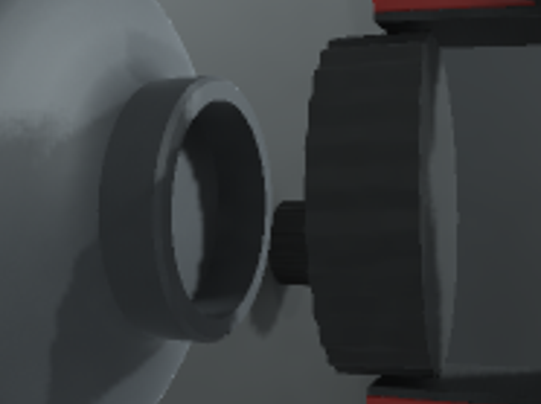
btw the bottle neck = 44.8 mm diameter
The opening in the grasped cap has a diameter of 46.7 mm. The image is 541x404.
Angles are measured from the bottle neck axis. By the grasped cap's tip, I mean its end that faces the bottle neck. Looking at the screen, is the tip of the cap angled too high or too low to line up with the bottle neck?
Too low

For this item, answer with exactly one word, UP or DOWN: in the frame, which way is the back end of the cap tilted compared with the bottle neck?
UP

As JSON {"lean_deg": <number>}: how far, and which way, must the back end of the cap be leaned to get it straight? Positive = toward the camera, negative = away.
{"lean_deg": 4}

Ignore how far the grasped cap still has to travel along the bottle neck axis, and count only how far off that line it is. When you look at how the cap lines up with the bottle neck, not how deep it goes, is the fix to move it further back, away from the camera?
Yes

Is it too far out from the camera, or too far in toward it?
Too far in toward the camera, 3 mm.

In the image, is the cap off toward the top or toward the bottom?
Top

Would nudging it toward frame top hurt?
Yes
